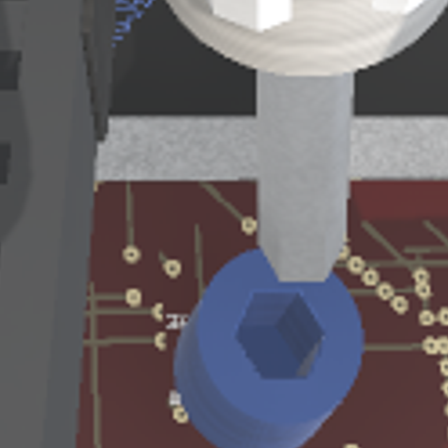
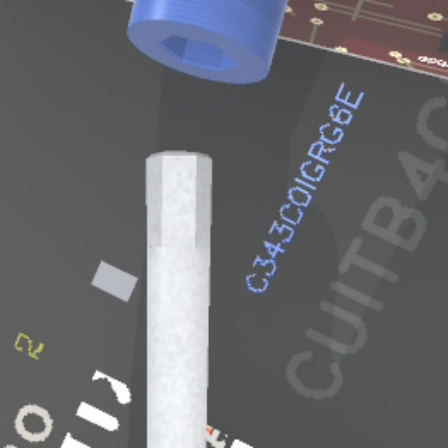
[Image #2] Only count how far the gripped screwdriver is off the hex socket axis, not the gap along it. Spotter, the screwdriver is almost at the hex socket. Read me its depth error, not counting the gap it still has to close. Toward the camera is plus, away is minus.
-4 mm
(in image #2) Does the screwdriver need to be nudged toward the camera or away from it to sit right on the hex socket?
Toward it
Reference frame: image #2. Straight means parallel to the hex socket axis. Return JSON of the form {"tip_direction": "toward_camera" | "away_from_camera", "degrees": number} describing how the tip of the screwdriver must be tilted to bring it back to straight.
{"tip_direction": "away_from_camera", "degrees": 2}
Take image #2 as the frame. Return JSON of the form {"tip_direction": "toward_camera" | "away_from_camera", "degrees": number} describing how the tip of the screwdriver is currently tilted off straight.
{"tip_direction": "toward_camera", "degrees": 2}
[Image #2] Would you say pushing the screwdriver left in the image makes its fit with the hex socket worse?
No
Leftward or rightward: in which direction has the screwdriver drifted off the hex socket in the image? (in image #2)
Rightward
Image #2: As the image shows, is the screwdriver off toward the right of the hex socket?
Yes
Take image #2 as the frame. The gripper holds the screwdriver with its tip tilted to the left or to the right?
The tip is tilted to the left.
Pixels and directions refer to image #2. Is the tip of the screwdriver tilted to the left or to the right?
The tip is tilted to the left.
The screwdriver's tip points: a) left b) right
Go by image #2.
a
